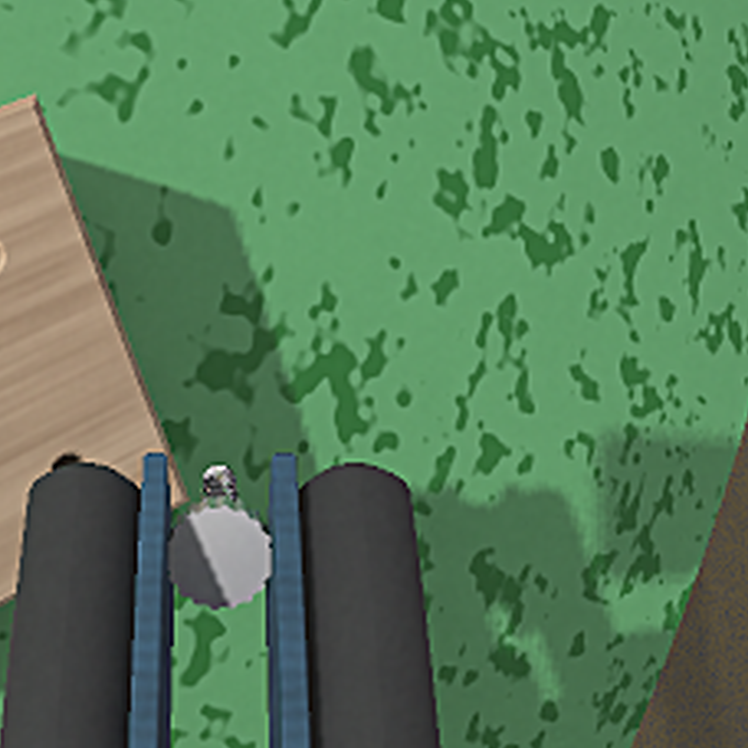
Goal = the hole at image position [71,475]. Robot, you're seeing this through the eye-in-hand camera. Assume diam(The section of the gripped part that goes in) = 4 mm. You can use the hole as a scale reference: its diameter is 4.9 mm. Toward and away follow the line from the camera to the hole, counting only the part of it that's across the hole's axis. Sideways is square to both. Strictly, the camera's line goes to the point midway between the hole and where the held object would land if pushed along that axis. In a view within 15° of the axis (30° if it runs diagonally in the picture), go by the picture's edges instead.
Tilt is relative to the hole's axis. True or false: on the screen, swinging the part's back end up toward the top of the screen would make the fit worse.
False

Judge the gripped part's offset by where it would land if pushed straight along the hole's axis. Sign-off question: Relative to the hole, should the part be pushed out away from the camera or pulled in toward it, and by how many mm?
In toward the camera, 13.6 mm

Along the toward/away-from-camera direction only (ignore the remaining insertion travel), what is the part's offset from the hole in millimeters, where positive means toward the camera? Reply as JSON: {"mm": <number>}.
{"mm": -13.6}

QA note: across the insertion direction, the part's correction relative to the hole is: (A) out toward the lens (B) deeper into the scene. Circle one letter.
A

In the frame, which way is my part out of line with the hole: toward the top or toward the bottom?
top

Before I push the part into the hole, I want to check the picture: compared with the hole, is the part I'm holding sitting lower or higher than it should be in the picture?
higher

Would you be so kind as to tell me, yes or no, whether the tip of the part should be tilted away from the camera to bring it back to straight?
No
